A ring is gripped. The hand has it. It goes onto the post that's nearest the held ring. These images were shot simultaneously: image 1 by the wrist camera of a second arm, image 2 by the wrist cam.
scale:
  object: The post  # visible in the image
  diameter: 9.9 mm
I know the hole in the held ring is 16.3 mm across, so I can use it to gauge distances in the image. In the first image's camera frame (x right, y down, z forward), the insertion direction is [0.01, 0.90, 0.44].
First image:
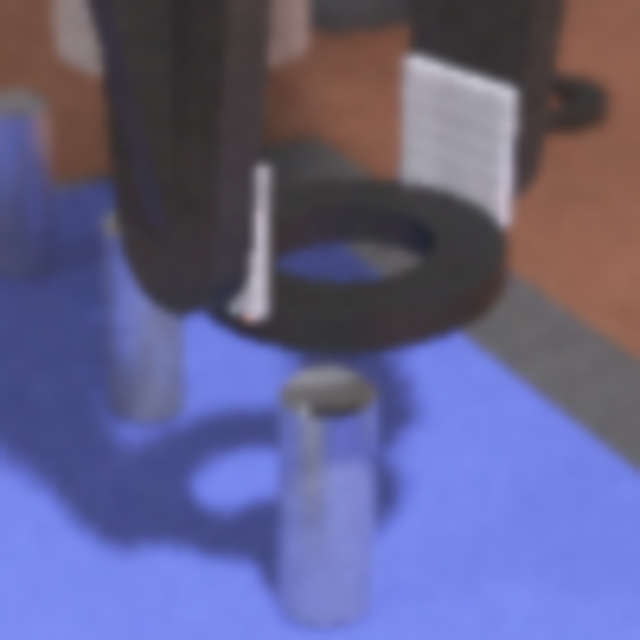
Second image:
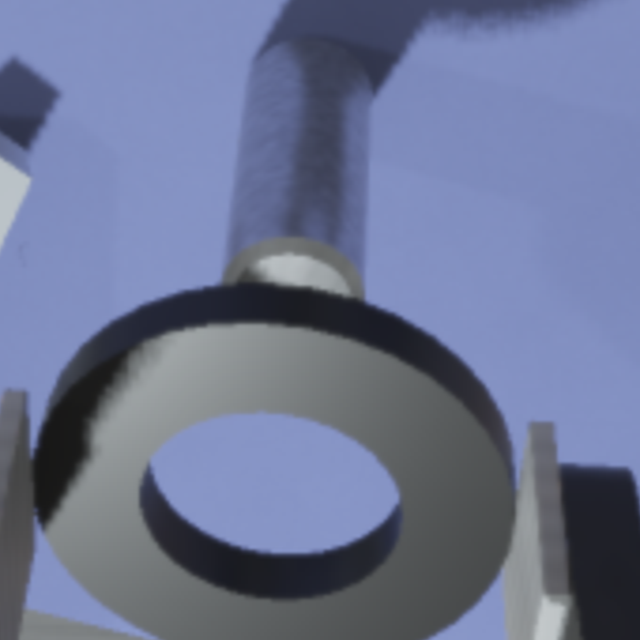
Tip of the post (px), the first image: [327, 387]
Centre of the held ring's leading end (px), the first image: [348, 280]
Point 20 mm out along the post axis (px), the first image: [329, 198]
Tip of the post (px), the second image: [291, 302]
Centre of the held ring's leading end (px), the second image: [276, 464]
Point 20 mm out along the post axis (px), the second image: [273, 518]
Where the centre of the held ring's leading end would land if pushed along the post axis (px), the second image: [287, 334]
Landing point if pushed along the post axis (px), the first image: [346, 398]
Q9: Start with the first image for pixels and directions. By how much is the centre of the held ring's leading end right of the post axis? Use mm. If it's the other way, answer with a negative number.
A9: +1.9
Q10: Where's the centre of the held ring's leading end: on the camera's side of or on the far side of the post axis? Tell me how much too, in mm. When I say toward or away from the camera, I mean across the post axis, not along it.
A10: Camera's side, 2.2 mm
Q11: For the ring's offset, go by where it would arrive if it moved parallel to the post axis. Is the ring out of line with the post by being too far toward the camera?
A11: Yes
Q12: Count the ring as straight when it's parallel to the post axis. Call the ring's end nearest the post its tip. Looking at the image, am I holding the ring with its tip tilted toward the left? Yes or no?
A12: No
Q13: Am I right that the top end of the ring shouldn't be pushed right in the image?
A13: No
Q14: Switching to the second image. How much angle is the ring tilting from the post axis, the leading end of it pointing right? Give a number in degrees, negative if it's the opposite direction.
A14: +3
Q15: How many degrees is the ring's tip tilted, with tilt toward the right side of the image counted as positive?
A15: 3°
